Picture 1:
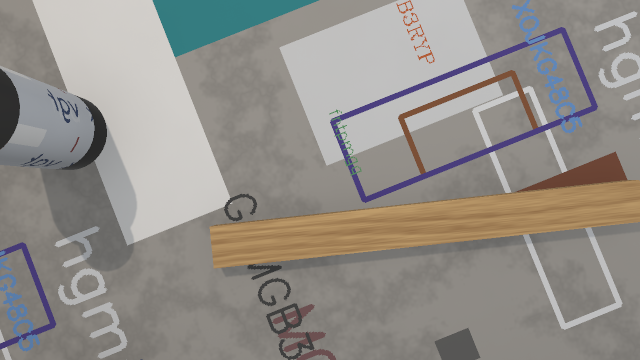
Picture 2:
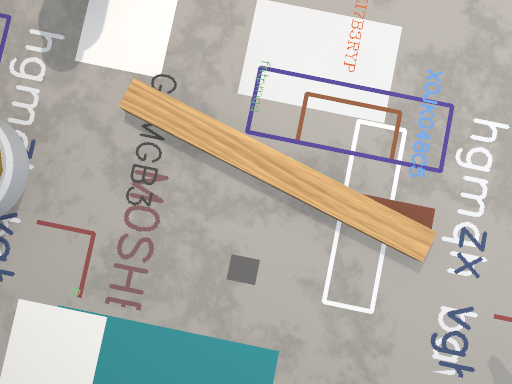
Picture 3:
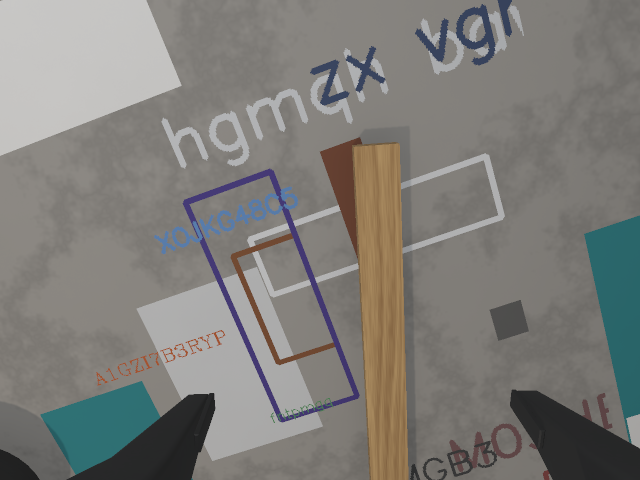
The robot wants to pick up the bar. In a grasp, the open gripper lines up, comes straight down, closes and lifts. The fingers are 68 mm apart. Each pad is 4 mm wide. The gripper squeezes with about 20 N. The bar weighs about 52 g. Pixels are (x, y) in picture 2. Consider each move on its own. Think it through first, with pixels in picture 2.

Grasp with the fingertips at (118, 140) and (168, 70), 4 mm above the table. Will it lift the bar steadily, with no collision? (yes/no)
Way in: clear.
The fingers overlap it by 9 mm from their tips.
Width at the pads: 24 mm
Once gripped, the pads press on it about 5° from head-on.
Weight: about 52 g
Center of mass: (275, 169), 116 mm horizontally from the middle of where it's gripped
The pads can hold that.
Answer: yes

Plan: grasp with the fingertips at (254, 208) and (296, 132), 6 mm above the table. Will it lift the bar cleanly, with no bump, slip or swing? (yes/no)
Way in: clear.
The fingers overlap it by 7 mm from their tips.
Width at the pads: 24 mm
Once gripped, the pads press on it head-on.
Weight: about 52 g
Center of mass: (275, 169), 0 mm horizontally from the middle of where it's gripped
The pads can hold that.
Answer: yes
